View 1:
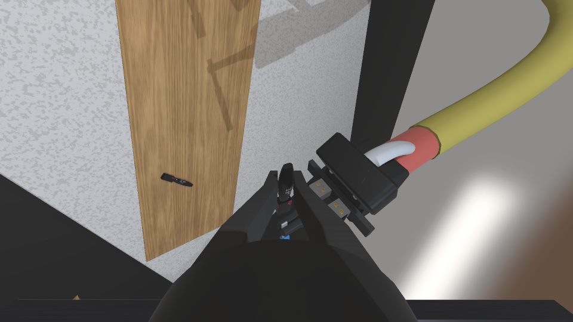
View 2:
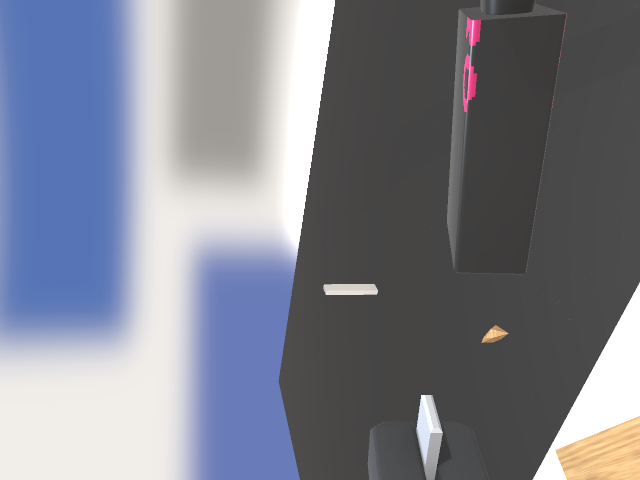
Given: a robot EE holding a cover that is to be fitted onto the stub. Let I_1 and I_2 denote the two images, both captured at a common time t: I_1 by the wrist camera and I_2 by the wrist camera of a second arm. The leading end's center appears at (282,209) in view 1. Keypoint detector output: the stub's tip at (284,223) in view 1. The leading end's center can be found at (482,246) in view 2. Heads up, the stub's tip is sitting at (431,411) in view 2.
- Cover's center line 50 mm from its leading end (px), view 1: (286,179)
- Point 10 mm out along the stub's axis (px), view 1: (284,218)
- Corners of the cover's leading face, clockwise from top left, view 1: (274,208), (287,204), (290,210), (277,215)
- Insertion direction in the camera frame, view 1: [0.00, 0.61, 0.79]
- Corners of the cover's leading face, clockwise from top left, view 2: (446,221), (506,221), (526,276), (454,275)
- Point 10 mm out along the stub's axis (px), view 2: (441,347)
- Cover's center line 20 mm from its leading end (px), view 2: (504,27)
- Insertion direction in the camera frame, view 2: [0.00, 0.88, 0.47]
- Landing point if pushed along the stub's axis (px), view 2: (451,411)
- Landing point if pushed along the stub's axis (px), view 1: (282,220)
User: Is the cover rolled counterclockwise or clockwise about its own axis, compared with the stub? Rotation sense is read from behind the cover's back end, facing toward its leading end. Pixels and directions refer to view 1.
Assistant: Clockwise
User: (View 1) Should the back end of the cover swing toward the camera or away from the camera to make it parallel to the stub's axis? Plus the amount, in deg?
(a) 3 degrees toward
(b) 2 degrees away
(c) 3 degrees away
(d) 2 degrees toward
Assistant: c
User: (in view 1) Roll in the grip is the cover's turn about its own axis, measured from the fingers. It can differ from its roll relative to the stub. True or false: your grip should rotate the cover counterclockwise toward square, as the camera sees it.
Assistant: False
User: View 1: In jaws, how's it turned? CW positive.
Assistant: -23°
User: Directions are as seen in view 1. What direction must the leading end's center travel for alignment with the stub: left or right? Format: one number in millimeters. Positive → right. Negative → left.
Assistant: 1.2
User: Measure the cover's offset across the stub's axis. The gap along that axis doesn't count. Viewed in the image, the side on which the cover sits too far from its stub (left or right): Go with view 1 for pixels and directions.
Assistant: Left
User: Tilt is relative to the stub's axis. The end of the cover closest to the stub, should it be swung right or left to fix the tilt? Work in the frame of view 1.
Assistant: It should be swung right.
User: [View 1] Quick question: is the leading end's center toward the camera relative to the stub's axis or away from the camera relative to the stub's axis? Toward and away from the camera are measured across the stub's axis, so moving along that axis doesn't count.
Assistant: Away
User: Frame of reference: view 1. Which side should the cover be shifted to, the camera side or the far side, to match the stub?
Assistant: The camera side, 2.1 mm.
